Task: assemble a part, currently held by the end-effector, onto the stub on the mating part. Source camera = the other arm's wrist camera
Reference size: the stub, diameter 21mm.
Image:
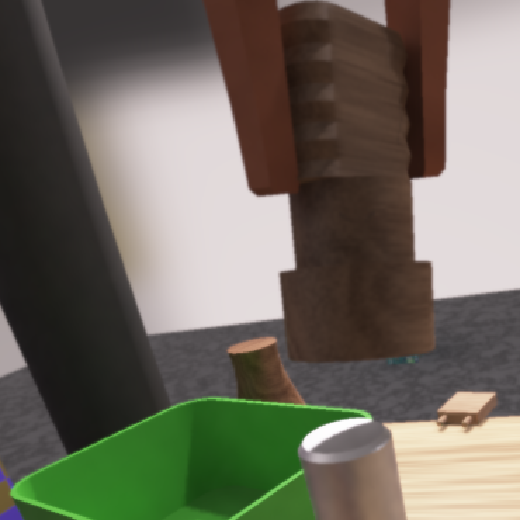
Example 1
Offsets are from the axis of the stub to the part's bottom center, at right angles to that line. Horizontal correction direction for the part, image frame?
left
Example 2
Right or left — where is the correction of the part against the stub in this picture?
Left
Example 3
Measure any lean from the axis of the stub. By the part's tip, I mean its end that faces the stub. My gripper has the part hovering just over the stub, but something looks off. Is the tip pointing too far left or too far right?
Too far left.
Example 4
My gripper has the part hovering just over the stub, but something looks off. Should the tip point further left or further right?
Further right.
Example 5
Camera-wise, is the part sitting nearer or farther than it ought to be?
farther
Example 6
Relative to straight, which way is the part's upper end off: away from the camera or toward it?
Its upper end is off away from the camera.
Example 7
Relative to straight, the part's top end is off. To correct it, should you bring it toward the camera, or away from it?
toward
